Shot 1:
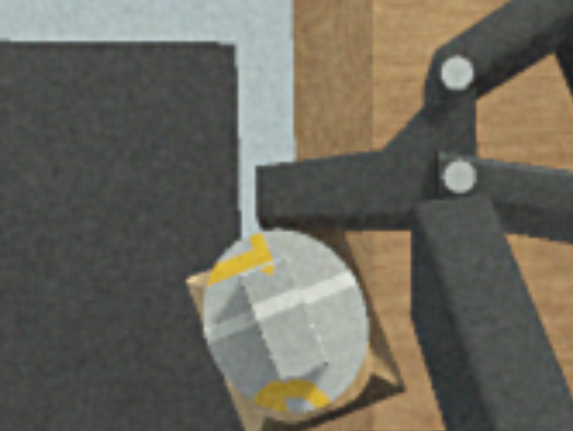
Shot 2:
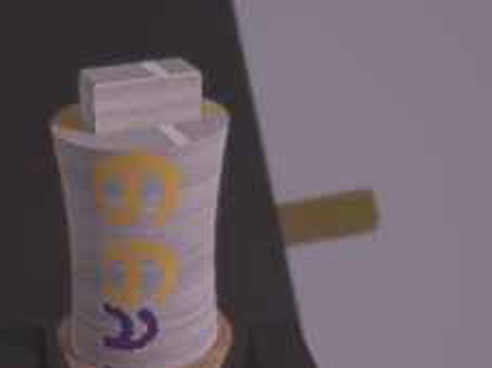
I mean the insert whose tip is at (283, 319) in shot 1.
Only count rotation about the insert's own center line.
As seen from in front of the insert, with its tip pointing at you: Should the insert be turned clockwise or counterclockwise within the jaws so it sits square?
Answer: clockwise
